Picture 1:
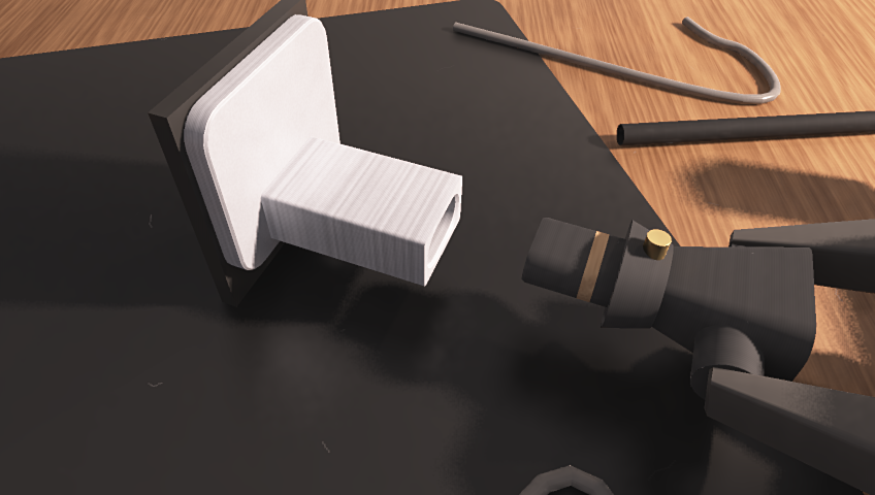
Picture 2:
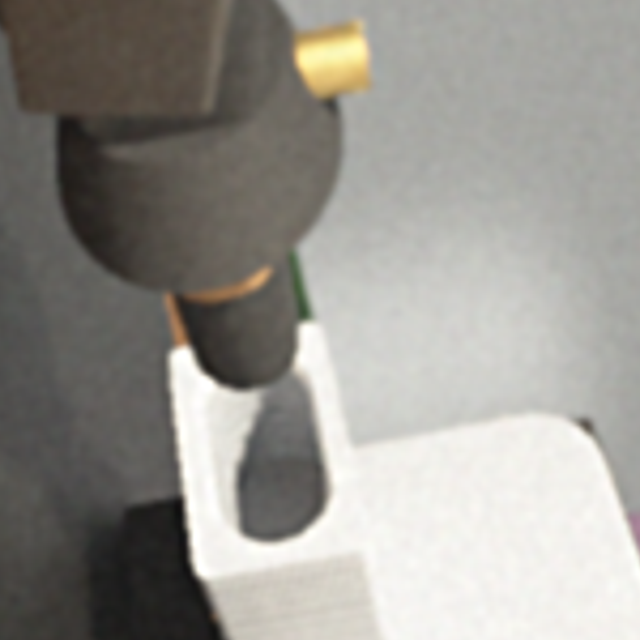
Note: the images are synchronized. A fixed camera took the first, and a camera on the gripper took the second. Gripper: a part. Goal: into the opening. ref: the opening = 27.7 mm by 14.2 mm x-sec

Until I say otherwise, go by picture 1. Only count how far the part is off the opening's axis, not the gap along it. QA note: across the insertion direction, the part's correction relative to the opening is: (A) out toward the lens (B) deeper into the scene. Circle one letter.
B

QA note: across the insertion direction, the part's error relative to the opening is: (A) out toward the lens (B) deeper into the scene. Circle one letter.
A

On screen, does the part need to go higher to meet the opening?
No

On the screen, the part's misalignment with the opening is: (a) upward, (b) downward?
(a) upward

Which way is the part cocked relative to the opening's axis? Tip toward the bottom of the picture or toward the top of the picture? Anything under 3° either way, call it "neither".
neither

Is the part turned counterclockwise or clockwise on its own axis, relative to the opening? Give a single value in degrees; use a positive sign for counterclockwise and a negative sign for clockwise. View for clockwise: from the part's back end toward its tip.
-3
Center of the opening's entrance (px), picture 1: (443, 230)
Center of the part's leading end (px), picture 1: (532, 248)
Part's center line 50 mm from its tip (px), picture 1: (696, 295)
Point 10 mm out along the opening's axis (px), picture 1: (472, 238)
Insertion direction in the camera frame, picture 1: [-0.93, -0.27, 0.25]
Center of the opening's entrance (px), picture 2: (261, 443)
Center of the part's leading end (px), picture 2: (243, 302)
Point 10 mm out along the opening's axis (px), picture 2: (248, 399)
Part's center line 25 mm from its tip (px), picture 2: (199, 154)
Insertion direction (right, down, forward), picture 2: [0.26, 0.67, 0.70]
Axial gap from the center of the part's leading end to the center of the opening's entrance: 29.8 mm
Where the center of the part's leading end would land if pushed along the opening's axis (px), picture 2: (284, 442)
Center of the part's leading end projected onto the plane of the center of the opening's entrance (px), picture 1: (444, 223)
